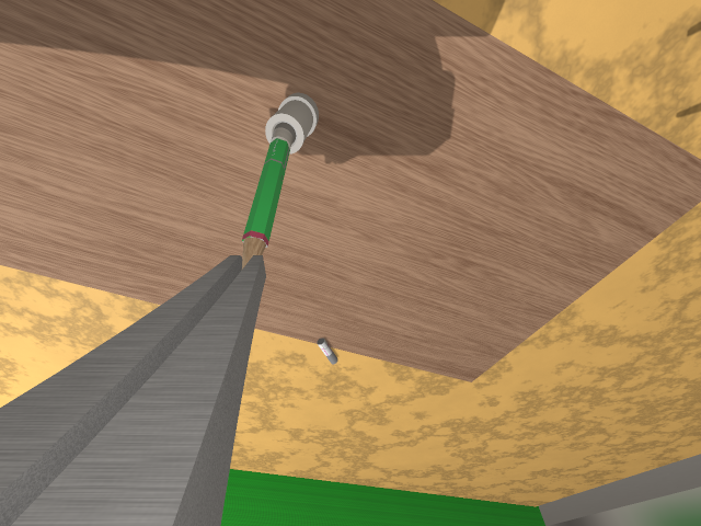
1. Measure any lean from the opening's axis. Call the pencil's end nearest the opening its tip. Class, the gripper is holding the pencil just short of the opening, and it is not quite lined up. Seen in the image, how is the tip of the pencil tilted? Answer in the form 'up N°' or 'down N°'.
up 20°
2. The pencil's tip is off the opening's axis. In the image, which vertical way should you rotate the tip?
Down
